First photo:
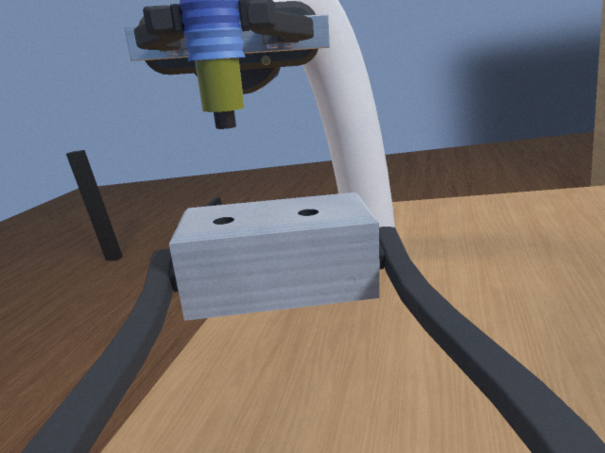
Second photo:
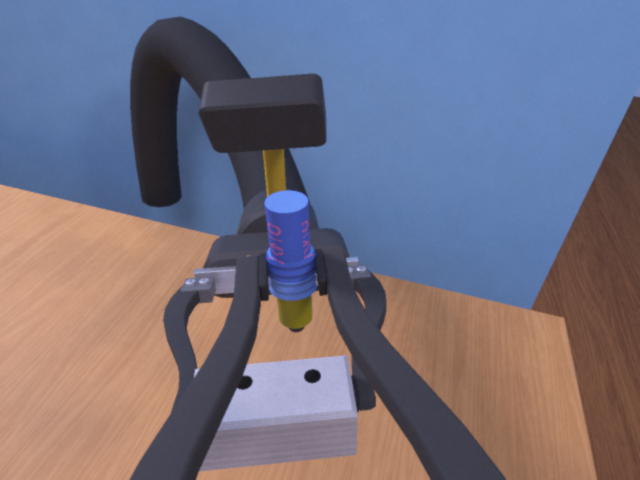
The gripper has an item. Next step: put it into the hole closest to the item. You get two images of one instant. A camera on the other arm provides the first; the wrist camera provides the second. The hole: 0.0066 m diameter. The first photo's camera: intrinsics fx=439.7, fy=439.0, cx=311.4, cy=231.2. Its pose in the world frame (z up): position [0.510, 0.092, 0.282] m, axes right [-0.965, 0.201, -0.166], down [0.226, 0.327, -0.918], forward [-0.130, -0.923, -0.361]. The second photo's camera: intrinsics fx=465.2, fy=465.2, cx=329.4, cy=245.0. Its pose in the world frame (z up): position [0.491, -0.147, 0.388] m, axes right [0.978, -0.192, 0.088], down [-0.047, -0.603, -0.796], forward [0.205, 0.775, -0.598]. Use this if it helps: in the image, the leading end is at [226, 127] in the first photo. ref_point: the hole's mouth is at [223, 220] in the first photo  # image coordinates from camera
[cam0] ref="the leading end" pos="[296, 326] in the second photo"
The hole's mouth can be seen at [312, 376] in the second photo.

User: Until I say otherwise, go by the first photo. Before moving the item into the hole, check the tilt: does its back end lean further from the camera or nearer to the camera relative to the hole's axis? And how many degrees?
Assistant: Nearer, 0.1°
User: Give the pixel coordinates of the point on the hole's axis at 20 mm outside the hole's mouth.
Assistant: [214, 155]
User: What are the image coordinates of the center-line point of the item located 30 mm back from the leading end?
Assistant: [210, 9]
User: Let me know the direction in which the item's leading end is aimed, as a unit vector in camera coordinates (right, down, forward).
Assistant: [0.06, 0.93, 0.37]
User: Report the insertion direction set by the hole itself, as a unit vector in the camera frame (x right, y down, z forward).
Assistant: [0.06, 0.93, 0.37]
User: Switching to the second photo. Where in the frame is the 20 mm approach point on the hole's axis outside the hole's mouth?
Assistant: [310, 340]
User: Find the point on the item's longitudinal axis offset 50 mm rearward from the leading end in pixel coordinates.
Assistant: [286, 202]
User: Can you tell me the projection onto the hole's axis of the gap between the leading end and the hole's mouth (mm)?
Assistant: 27.6 mm
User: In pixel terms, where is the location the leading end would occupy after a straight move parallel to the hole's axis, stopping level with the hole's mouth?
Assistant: [300, 377]
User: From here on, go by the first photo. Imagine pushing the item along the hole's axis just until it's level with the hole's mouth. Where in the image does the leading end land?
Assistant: [238, 219]
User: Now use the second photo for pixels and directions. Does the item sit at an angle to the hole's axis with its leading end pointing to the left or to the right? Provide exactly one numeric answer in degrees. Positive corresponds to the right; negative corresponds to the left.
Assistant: 0.0
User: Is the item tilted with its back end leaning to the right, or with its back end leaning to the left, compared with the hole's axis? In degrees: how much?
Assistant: 0.0°
